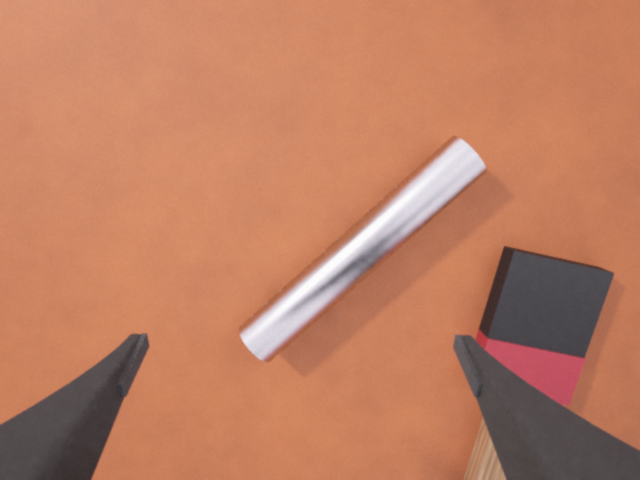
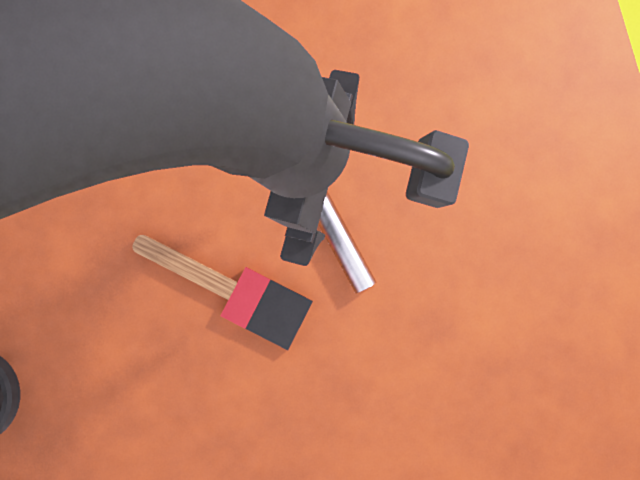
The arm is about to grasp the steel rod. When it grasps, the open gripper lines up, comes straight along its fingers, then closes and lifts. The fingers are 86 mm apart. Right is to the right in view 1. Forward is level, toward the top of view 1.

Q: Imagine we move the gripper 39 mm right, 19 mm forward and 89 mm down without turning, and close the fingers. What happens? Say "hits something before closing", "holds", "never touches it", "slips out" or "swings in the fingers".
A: slips out

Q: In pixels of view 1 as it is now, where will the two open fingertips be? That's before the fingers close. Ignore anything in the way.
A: (295, 221) and (480, 223)

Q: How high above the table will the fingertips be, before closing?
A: 13 mm

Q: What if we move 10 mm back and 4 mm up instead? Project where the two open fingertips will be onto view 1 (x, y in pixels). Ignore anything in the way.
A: (146, 380) and (455, 380)

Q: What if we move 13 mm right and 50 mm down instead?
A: (225, 286) and (446, 288)

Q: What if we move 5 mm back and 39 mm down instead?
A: (184, 309) and (420, 310)

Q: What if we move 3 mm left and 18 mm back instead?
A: (144, 398) and (441, 398)

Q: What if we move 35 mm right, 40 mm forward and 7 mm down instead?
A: (273, 191) and (575, 196)

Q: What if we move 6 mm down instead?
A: (155, 331) and (447, 332)

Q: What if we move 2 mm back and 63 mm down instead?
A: (198, 283) and (406, 284)

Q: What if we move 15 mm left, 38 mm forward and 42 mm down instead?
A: (136, 190) and (381, 193)
